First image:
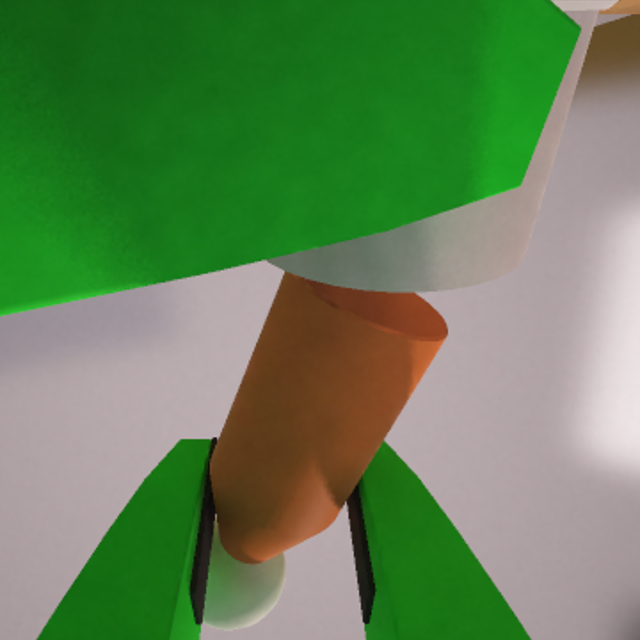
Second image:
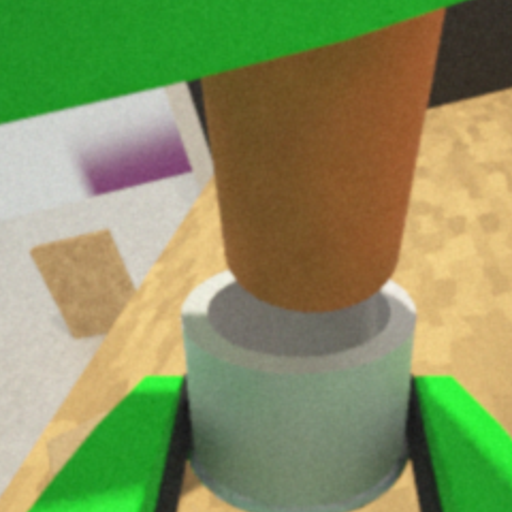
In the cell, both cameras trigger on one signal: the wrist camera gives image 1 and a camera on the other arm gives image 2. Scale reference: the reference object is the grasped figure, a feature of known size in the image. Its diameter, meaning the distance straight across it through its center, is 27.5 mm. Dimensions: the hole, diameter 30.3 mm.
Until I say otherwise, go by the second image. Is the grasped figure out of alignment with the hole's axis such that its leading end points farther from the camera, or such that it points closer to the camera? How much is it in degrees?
21.8° farther

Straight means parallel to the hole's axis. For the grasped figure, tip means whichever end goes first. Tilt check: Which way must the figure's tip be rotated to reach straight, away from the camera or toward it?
The tip must be rotated 21.8° toward the camera.

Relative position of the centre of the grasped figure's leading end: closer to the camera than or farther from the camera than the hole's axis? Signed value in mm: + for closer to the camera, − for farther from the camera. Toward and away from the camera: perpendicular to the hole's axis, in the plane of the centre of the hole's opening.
-0.3

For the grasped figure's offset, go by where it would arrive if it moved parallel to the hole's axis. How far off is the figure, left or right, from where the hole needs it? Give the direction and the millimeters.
2.0 mm right

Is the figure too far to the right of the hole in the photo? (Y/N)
Y

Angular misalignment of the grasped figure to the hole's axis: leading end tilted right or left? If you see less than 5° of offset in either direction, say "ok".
ok

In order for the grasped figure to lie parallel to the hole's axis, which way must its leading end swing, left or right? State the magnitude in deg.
0.4° right
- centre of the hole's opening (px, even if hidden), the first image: (381, 230)
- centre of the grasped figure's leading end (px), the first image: (370, 291)
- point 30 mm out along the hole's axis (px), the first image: (362, 395)
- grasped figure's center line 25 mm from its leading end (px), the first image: (310, 412)
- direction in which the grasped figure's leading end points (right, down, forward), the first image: [0.35, -0.80, -0.49]
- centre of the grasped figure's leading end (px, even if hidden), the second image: (311, 246)
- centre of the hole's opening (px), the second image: (298, 306)
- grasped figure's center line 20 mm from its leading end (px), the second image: (314, 139)
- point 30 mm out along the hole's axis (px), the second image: (298, 121)
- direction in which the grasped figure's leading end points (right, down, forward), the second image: [0.00, 0.65, 0.76]
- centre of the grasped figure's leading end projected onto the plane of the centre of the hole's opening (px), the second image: (310, 305)
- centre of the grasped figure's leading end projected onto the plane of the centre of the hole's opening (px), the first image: (377, 225)

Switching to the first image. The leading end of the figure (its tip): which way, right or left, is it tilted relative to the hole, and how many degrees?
Right, 19.6°
